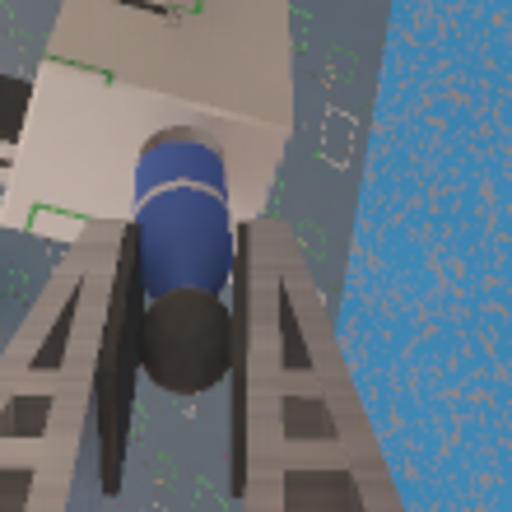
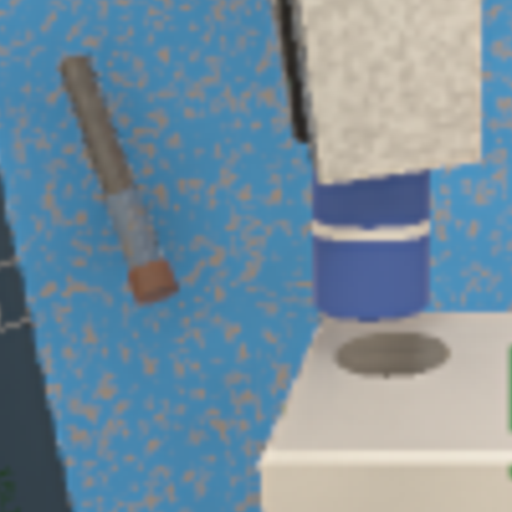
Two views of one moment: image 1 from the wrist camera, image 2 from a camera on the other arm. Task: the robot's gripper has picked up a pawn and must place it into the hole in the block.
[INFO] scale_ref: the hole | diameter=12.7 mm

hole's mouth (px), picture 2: [392, 353]
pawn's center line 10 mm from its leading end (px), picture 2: [371, 216]
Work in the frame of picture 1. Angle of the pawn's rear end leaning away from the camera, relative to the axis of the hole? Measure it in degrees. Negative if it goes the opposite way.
2
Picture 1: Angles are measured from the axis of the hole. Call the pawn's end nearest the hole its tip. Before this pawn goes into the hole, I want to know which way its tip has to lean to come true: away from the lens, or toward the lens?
Away from the lens
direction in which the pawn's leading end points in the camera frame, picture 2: [-0.01, 0.99, 0.17]
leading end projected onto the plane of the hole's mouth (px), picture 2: [373, 355]
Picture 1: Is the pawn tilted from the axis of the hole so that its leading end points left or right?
left
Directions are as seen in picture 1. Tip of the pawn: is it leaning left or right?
Left.
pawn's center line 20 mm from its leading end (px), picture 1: [184, 285]
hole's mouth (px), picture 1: [182, 163]
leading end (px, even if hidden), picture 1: [179, 175]
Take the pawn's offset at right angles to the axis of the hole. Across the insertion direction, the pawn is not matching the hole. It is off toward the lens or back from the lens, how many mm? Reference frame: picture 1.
Toward the lens, 2 mm.
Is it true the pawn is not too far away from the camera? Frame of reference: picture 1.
Yes
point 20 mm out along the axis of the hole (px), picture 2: [387, 177]
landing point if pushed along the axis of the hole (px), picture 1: [182, 151]
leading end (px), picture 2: [371, 307]
